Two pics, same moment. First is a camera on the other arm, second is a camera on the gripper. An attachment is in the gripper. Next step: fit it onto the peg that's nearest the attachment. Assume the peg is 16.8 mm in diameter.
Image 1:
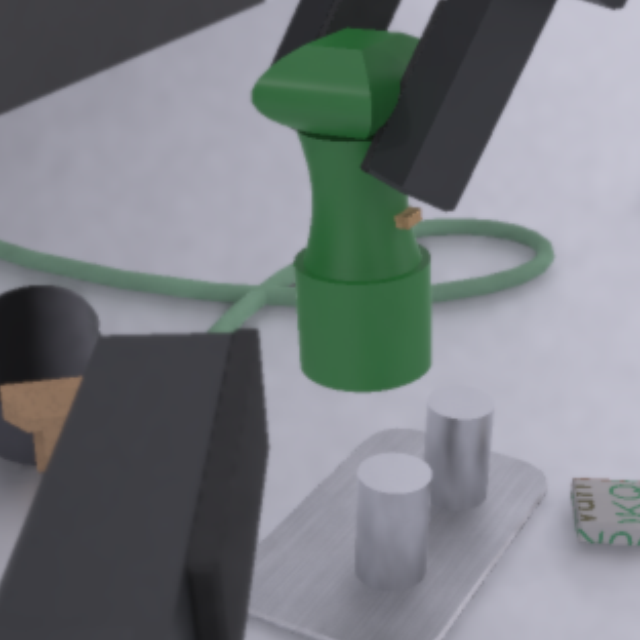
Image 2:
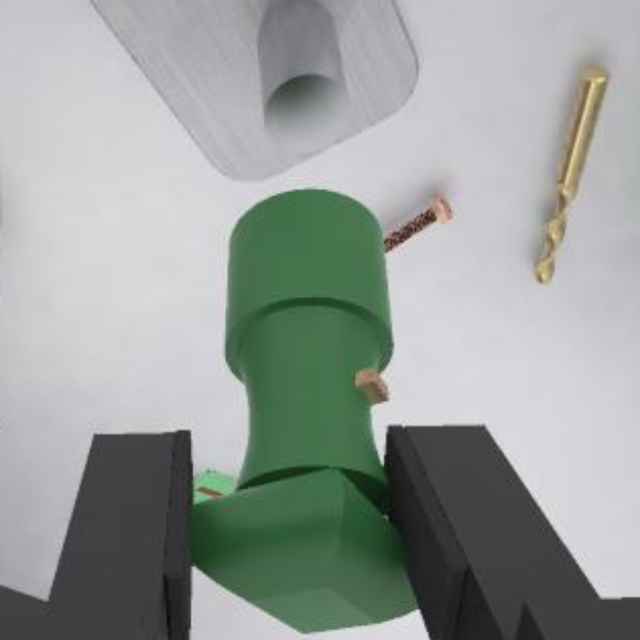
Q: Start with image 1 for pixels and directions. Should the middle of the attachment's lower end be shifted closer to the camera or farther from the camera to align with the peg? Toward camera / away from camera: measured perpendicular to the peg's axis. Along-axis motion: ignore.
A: farther

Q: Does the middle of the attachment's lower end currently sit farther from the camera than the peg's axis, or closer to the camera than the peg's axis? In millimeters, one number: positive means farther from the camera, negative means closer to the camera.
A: -2.2

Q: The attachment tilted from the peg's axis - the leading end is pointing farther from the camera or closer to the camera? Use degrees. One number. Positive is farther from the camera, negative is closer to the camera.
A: -2

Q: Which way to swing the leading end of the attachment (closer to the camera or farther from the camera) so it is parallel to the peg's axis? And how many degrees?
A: 2 deg farther

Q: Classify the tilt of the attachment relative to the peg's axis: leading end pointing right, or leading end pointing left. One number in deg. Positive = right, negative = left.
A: +4

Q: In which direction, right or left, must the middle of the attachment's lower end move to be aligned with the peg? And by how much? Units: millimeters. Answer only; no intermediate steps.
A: 7.1 mm right
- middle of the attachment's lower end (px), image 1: [366, 362]
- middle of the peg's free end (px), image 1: [394, 472]
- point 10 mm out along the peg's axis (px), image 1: [396, 434]
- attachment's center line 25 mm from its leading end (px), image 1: [362, 252]
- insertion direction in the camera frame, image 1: [-0.04, 0.88, 0.47]
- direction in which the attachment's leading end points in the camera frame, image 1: [0.02, 0.90, 0.44]
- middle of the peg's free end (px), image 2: [306, 115]
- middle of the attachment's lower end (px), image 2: [305, 249]
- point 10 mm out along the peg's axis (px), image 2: [311, 148]
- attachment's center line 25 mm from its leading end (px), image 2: [308, 360]
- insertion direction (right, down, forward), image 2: [-0.03, -0.85, 0.53]
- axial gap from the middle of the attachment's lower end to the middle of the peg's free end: 28.7 mm
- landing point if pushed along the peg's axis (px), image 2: [293, 148]
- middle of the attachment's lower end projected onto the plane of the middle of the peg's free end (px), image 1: [362, 476]

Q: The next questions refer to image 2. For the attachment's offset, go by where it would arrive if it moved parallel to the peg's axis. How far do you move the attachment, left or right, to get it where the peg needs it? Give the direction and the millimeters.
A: 3.3 mm right
